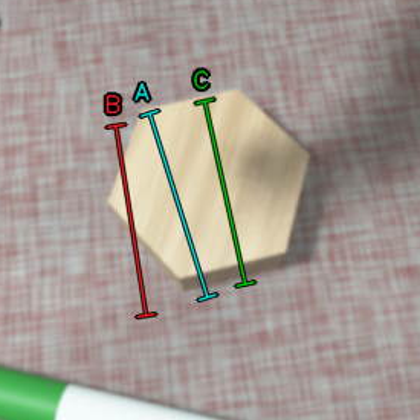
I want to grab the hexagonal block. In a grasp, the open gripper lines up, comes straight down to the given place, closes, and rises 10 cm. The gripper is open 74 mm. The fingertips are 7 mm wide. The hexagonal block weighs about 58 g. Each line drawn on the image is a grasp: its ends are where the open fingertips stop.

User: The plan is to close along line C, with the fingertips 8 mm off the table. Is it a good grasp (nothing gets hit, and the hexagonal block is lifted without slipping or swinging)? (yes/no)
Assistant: yes
